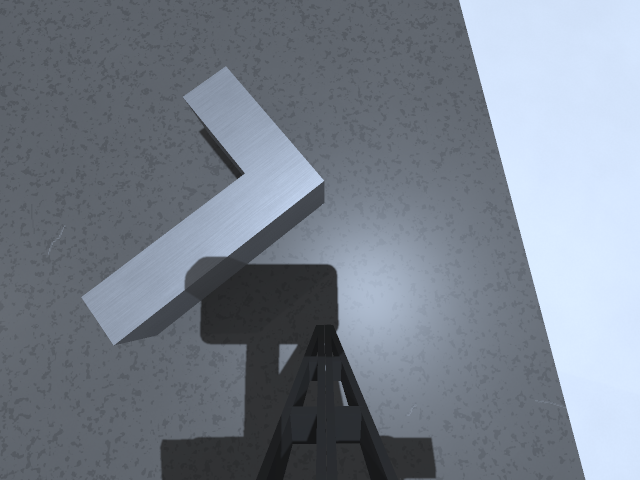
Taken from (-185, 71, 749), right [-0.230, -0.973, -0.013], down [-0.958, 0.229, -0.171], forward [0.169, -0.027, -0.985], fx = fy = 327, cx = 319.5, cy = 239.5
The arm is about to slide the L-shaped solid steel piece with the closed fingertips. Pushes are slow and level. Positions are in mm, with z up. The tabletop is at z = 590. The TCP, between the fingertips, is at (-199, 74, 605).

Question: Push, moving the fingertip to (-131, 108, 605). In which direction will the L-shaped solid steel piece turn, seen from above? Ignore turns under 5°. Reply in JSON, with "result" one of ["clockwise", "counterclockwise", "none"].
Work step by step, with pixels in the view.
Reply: The push goes from (324, 330) to (218, 198).
In the view, it goes mostly up.
The center of mass is at (226, 209).
The push's line passes through the center of mass.
Pushing up, through the center of mass, slides it with almost no turn.
Answer: {"result": "none"}
